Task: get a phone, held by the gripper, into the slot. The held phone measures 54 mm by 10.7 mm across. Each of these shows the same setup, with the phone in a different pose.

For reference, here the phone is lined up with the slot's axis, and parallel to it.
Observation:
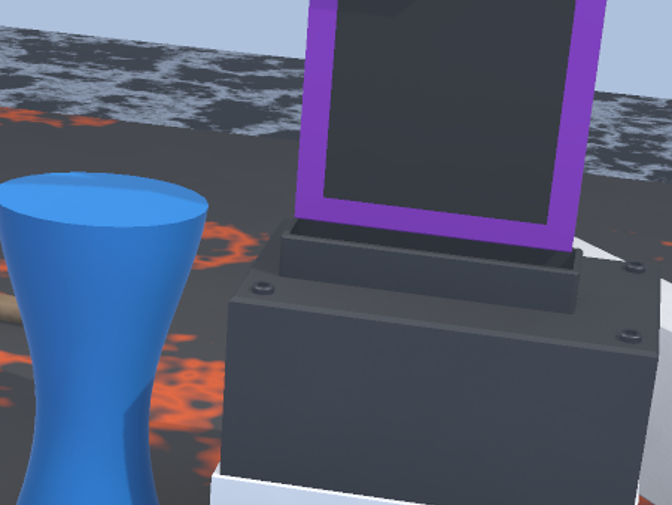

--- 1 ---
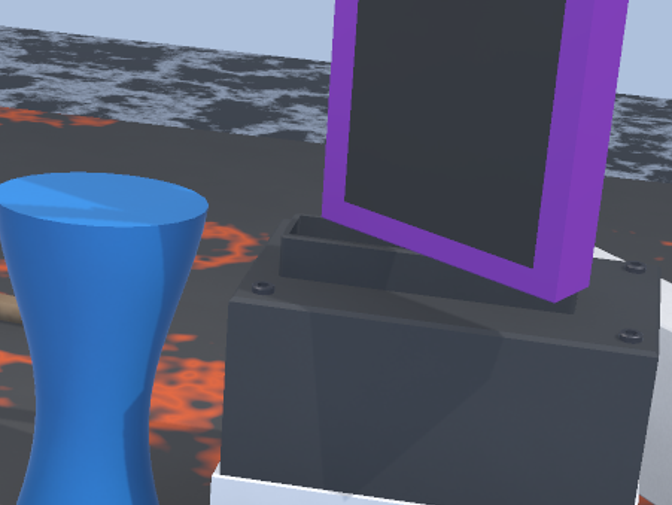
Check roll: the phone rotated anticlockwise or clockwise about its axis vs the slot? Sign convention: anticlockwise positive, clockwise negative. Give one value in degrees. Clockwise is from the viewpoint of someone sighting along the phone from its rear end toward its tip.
-30
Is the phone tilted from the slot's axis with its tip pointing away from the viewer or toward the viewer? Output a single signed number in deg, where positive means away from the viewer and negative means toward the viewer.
3

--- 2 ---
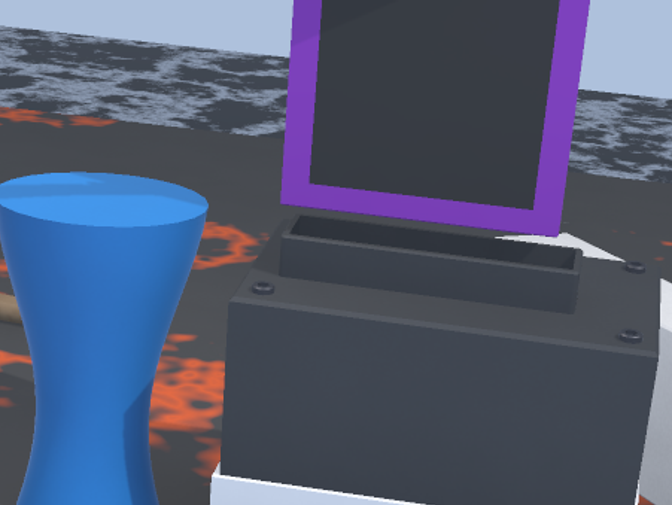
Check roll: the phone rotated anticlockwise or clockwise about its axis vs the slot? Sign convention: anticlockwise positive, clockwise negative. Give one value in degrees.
1
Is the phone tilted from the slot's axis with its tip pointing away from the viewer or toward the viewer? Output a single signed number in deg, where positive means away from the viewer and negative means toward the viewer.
0

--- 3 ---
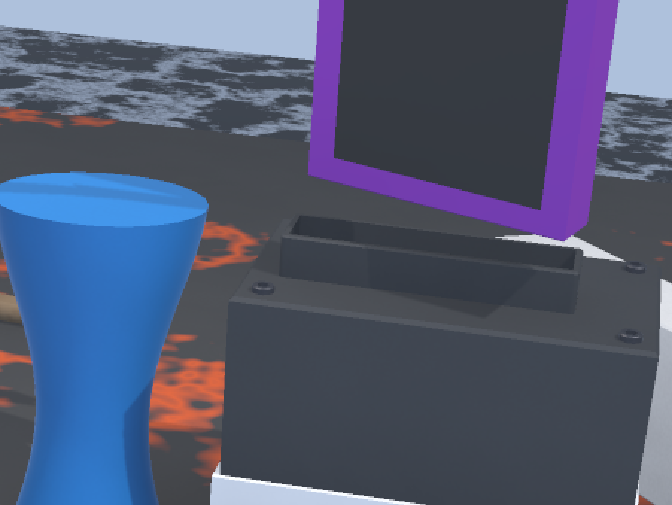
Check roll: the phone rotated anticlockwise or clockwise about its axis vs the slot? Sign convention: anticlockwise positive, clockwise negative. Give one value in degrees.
-20
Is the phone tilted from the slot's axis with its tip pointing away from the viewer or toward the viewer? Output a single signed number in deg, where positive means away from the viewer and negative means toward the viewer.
3

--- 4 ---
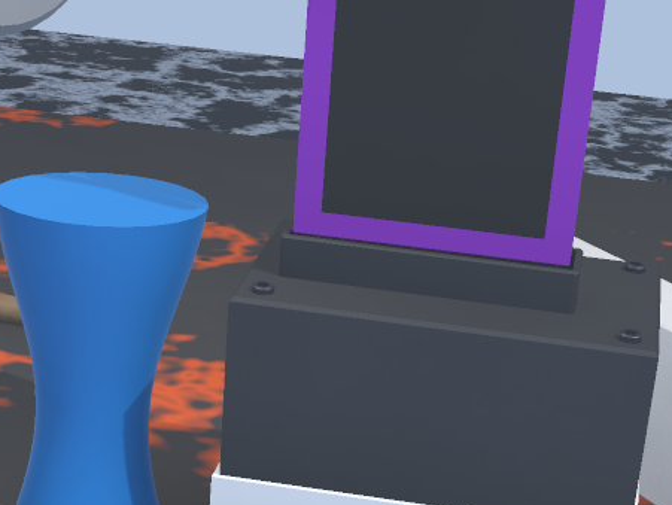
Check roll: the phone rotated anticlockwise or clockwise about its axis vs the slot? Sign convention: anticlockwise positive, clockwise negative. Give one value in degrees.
0
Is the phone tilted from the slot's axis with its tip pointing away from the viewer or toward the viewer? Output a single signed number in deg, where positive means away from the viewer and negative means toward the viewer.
0

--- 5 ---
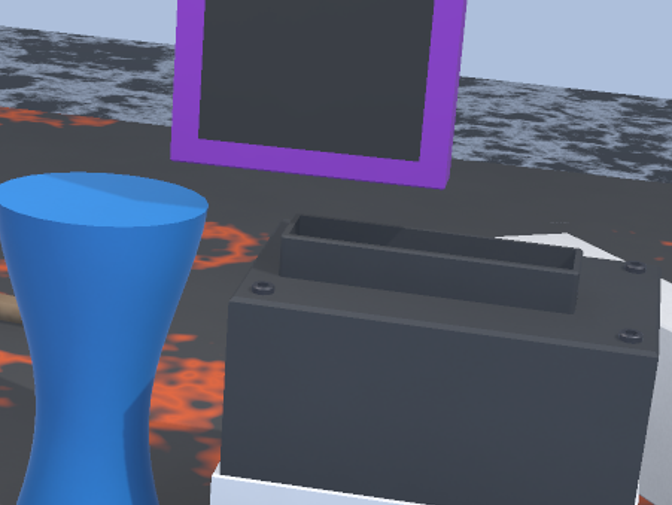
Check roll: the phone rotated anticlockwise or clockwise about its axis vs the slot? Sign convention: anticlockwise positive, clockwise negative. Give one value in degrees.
1
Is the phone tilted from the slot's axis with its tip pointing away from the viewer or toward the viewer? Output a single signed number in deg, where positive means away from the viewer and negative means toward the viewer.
-5

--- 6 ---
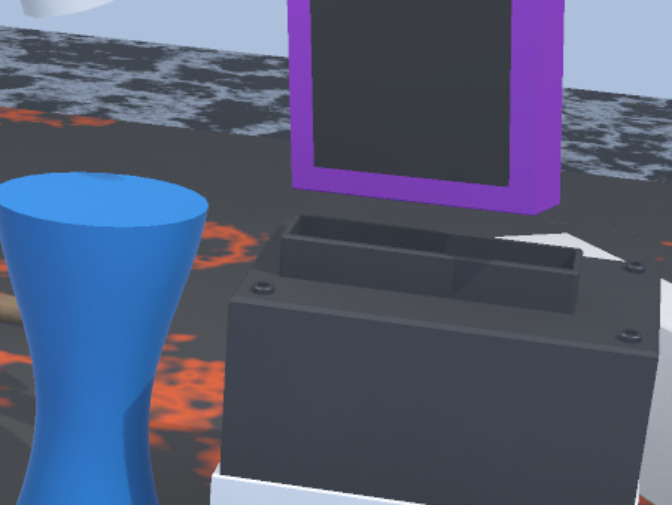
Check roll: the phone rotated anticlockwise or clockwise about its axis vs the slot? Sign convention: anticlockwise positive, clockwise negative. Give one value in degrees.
-23
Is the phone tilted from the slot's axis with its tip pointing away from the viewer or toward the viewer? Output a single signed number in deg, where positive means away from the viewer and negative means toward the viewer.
-5
